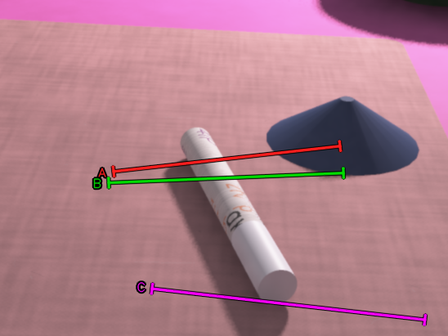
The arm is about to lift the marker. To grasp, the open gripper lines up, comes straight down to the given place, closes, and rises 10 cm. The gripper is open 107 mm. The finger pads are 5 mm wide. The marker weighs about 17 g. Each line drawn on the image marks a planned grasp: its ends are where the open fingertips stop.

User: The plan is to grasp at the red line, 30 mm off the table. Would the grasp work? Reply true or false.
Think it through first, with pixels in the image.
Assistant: Open fingertips: (113, 171) and (340, 146)
Way in: clear.
Between the pads: nothing. They close 14 mm short of it.
Answer: false
